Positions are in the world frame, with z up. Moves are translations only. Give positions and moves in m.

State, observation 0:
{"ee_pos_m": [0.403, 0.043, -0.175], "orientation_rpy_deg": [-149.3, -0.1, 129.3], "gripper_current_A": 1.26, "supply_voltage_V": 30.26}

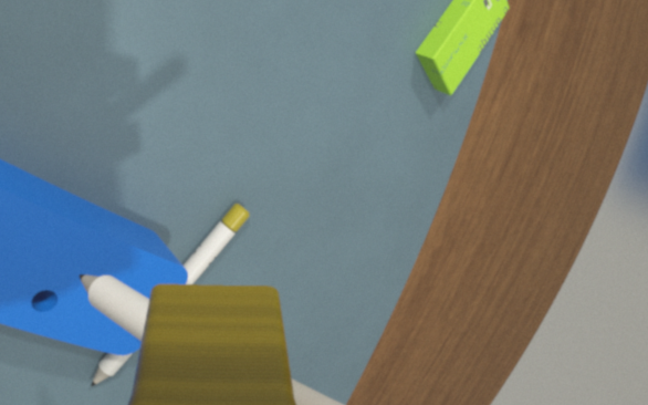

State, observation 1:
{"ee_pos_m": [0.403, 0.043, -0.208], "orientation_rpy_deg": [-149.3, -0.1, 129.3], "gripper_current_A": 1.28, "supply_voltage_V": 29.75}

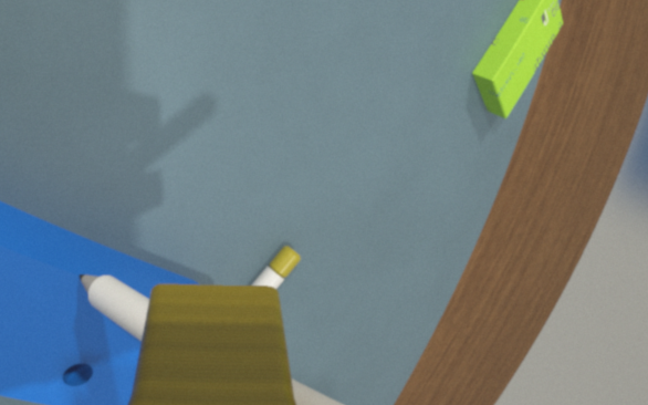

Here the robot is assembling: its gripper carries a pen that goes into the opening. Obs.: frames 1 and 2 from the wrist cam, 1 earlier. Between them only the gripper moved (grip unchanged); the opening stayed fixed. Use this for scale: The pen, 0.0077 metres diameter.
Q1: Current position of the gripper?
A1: [0.403, 0.043, -0.208]

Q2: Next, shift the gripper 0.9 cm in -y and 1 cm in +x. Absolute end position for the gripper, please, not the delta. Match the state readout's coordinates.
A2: [0.413, 0.034, -0.208]

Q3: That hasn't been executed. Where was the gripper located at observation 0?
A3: [0.403, 0.043, -0.175]
